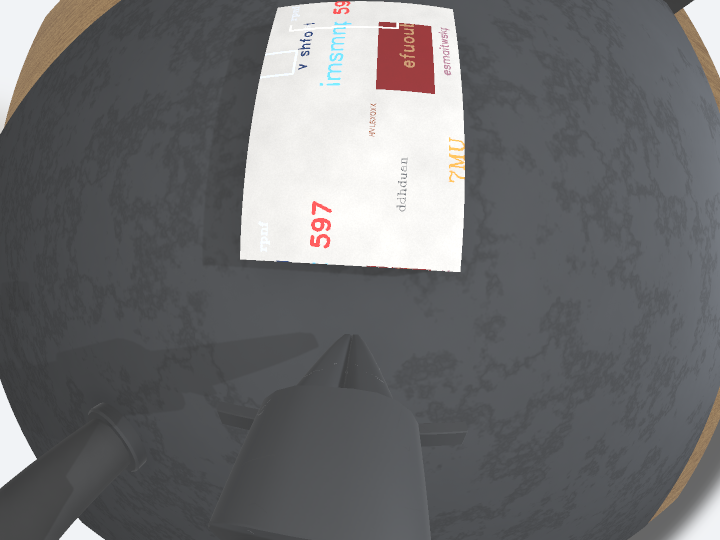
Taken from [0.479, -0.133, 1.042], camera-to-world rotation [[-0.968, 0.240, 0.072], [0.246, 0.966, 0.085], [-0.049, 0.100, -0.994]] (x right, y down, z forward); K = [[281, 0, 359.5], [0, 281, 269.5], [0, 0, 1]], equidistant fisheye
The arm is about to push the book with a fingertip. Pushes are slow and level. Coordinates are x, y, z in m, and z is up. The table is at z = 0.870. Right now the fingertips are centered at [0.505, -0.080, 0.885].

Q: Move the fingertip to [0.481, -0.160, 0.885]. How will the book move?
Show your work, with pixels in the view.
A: The push goes from [351, 340] to [357, 196].
In the view, it goes mostly up.
The center of mass is at [357, 111].
The push's line passes through the center of mass.
Pushing up, through the center of mass, slides it with almost no turn.
Answer: It slides along with almost no turn.
